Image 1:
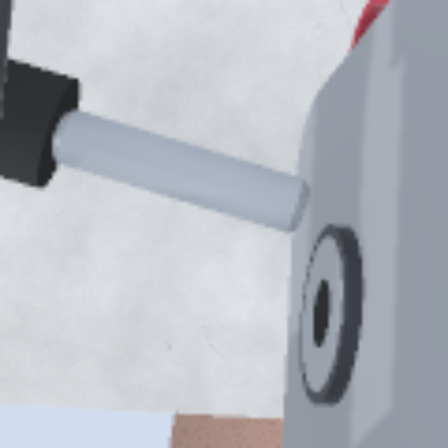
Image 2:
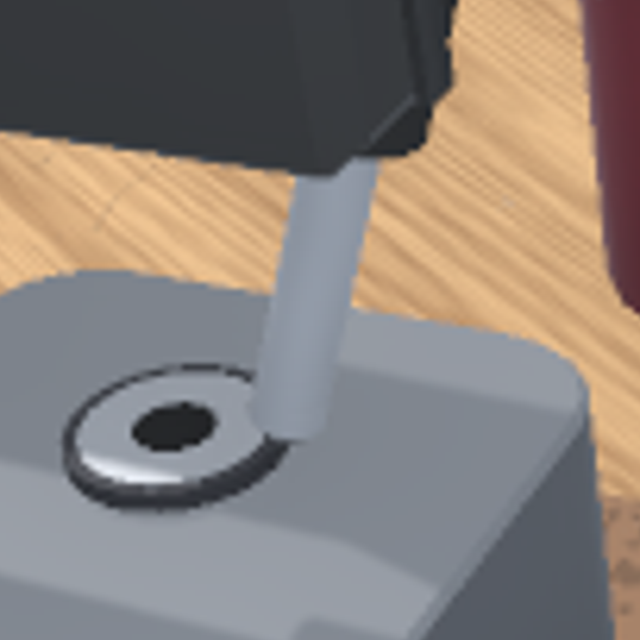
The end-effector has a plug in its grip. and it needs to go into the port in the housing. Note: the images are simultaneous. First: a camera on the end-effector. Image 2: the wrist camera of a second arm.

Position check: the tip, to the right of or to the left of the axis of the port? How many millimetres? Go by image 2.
5.6 mm right

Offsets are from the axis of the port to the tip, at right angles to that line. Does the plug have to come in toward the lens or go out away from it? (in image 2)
out

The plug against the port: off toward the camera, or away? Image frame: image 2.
toward the camera

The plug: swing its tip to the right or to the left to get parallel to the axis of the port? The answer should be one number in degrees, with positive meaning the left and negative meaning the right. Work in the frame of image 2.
-18

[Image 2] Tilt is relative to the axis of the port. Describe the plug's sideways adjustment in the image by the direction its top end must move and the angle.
Left, 18°

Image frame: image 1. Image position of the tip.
(304, 208)

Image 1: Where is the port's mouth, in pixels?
(321, 313)

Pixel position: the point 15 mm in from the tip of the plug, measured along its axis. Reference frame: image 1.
(100, 146)

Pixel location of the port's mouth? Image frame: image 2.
(174, 427)

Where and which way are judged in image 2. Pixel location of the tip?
(284, 428)

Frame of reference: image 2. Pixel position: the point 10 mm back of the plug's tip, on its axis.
(318, 261)

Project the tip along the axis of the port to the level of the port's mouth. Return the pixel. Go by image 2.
(288, 454)

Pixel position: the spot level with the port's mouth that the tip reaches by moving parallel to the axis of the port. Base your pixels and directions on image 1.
(327, 210)
